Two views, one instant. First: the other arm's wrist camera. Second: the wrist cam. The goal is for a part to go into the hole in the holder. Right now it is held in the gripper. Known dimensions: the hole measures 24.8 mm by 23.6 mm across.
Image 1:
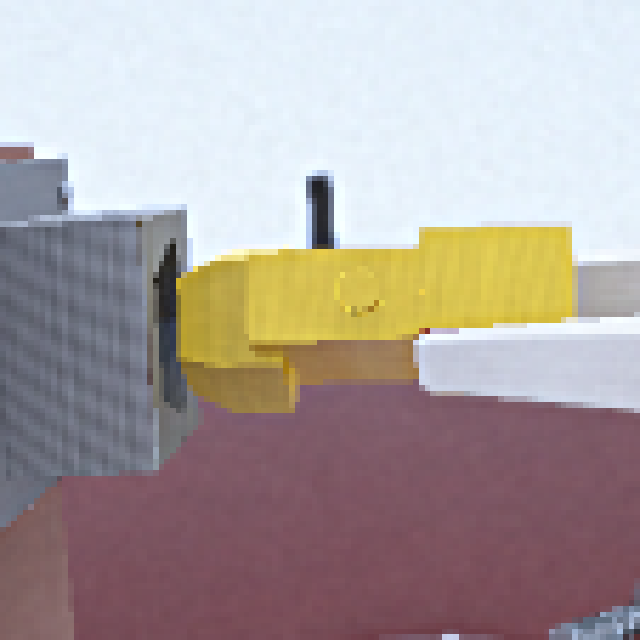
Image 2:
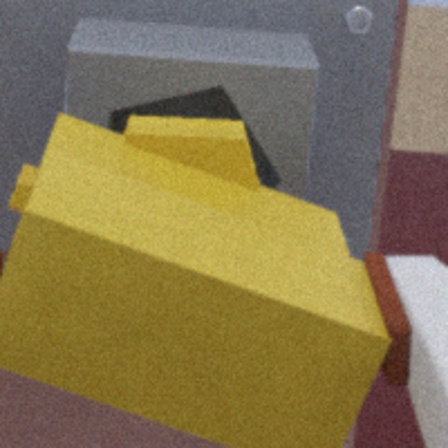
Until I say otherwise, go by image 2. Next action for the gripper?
Turn the part 16° counterclockwise, as seen from its back end. Then slide it straight in.
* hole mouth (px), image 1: (173,329)
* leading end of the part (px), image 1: (187,327)
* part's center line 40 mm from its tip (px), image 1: (494,316)
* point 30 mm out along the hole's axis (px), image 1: (401,320)
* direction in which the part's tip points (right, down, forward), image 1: [-0.99, 0.02, 0.12]
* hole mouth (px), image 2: (184,172)
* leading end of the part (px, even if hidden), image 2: (183,175)
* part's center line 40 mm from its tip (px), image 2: (180,305)
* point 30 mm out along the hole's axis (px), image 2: (182,260)
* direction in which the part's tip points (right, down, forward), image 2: [0.03, -0.26, 0.97]
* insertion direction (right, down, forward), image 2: [0.03, -0.26, 0.97]
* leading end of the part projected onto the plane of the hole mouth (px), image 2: (183,170)
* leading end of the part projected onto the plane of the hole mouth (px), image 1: (172,328)
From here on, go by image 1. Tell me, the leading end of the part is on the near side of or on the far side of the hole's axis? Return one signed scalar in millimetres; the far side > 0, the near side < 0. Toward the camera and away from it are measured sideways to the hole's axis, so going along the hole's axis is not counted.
-0.2
